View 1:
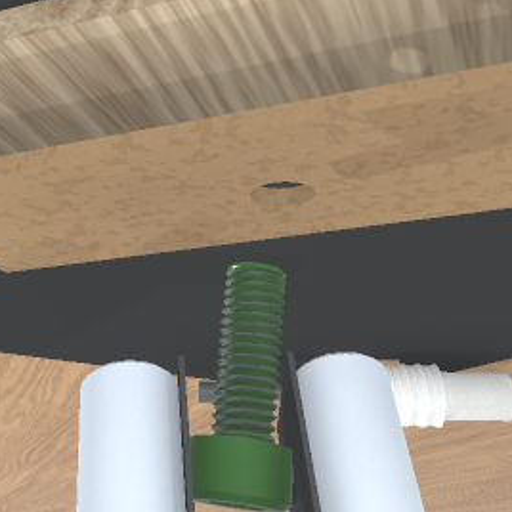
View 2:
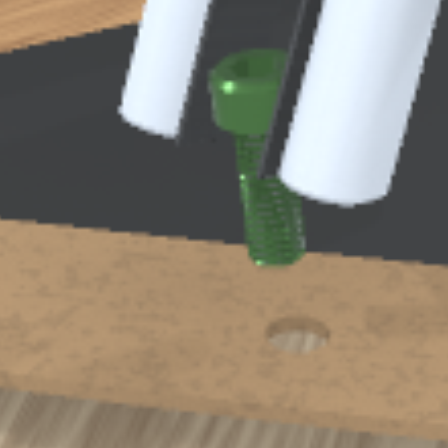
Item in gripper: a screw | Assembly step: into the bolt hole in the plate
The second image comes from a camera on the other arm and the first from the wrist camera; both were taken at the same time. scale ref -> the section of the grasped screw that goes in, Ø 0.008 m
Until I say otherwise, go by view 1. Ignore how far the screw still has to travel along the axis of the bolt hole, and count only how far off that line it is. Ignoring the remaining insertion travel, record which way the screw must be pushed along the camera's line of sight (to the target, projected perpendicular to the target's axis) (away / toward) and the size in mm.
Away, 1 mm

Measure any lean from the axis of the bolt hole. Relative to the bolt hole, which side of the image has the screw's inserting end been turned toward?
Right

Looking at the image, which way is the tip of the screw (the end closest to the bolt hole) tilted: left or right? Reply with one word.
right

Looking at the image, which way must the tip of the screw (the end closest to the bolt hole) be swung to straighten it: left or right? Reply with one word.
left

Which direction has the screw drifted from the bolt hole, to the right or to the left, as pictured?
It has drifted to the left.

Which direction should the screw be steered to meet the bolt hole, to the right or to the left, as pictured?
It should be steered to the right.
